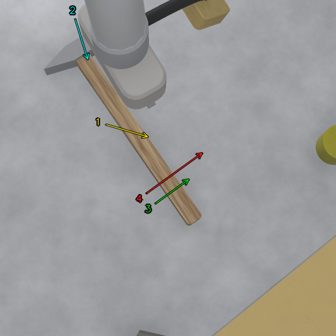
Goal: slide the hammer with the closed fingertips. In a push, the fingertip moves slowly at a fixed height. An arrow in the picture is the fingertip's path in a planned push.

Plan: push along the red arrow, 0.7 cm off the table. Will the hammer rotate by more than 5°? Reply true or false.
true
